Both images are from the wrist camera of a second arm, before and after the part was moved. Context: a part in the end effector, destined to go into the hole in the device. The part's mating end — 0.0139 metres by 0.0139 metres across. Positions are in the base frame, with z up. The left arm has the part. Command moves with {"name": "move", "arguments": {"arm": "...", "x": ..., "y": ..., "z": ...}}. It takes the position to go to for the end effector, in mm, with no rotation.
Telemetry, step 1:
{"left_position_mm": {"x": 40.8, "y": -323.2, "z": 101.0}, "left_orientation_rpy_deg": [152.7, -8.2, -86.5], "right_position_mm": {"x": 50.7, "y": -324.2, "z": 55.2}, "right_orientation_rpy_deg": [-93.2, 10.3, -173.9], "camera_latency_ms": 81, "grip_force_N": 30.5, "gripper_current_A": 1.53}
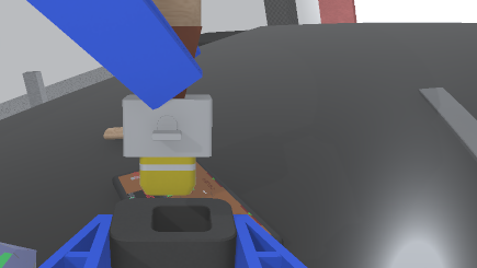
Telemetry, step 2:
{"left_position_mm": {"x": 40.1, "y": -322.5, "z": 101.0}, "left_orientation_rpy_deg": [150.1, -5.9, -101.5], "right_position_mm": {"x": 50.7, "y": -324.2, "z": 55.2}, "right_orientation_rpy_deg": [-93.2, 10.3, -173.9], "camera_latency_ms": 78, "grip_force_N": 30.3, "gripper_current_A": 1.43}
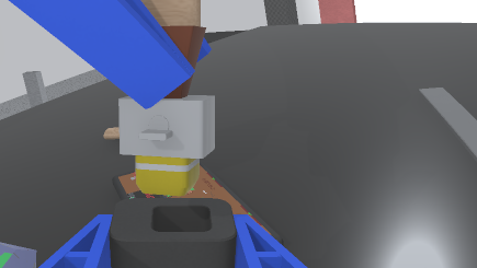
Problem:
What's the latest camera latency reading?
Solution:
78 ms
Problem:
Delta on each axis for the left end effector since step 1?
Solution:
{"x": -0.7, "y": 0.7, "z": 0.0}
